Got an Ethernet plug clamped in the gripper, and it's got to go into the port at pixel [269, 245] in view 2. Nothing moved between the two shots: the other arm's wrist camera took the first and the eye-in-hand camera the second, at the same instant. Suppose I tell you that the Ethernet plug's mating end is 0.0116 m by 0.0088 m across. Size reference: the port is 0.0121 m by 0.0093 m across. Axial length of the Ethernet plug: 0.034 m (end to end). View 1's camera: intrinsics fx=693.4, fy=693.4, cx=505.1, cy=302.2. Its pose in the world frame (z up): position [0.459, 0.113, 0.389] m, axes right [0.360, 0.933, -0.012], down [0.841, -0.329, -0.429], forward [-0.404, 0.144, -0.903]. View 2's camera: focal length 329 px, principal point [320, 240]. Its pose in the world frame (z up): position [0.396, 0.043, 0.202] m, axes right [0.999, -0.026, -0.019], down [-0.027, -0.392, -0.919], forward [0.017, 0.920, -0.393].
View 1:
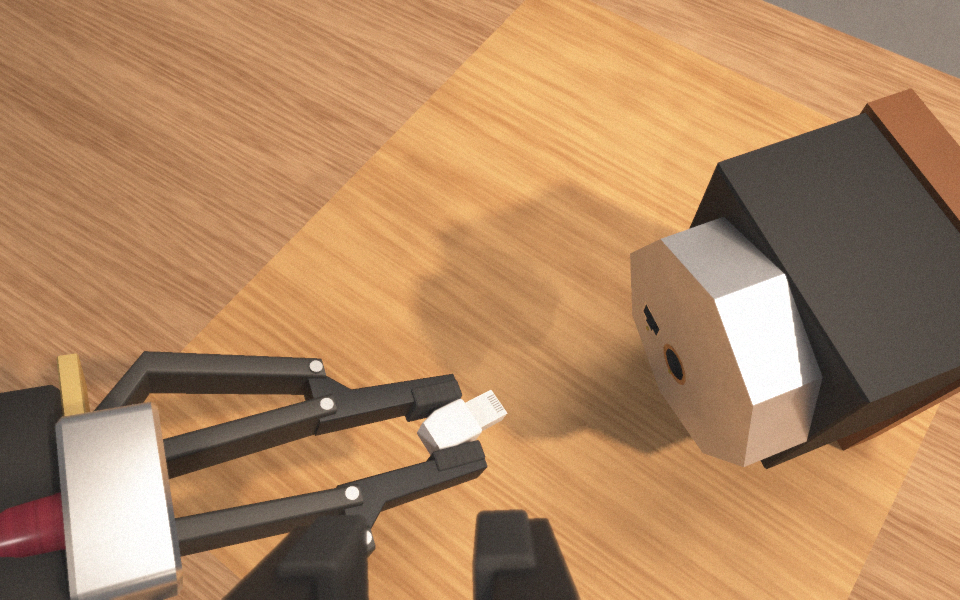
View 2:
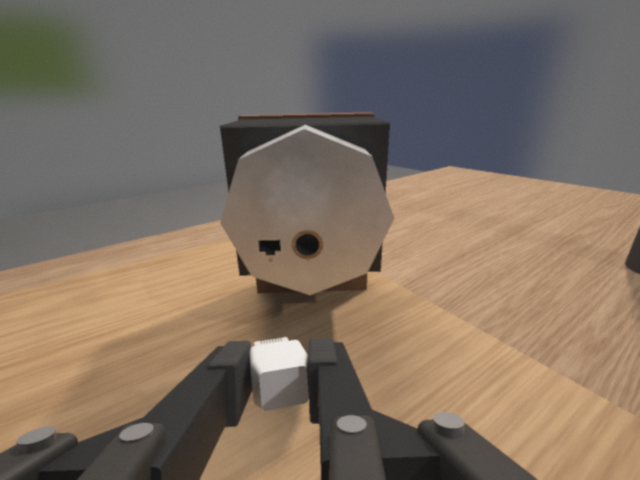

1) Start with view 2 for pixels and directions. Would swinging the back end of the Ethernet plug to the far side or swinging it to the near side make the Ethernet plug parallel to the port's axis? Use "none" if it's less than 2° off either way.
Far side

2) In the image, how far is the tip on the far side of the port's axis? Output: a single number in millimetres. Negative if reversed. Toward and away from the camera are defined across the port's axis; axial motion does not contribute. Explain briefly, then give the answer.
View 2: tip at [271, 348], port at [269, 245]
View 1: tip at [496, 404], port at [651, 320]
Let g be the gap along the axis, d the offset away from view 2's camera, and s the offset to the right in view 2
s ≈ 10.0 mm
In view 2 it looks 35.4 mm out along the axis: 0.42 g + 0.9 d - 0.06 s = 35.4
In view 1 it looks 69.0 mm out along the axis: 0.95 g + 0.32 d - 0.02 s = 69.0
Solving: g = 70.4 mm, d = 7.1 mm
So: 7.1

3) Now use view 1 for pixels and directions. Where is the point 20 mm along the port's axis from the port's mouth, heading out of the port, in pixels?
[606, 336]

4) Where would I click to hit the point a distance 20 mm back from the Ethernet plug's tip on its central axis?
[457, 425]

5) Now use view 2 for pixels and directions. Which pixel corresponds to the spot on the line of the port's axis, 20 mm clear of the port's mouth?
[265, 262]

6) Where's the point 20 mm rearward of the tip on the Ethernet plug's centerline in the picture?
[278, 368]

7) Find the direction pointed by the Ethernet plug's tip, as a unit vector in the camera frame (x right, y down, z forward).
[-0.24, 0.02, 0.97]

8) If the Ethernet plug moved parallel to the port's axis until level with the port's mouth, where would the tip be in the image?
[285, 260]

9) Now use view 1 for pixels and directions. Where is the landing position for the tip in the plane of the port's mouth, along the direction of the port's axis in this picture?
[656, 345]

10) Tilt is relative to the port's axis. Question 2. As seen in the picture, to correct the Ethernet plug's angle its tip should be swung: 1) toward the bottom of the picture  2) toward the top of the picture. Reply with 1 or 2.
1

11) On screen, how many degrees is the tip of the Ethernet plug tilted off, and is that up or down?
6°, up

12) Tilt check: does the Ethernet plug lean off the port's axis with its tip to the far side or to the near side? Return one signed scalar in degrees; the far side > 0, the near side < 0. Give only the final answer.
26

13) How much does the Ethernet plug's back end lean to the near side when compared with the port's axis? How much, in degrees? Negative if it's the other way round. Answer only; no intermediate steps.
26

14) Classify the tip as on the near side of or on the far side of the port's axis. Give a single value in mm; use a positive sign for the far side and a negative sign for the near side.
6.0

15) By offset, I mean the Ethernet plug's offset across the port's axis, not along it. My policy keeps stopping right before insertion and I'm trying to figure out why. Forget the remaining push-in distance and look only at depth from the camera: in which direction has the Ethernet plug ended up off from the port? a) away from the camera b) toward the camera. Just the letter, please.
a
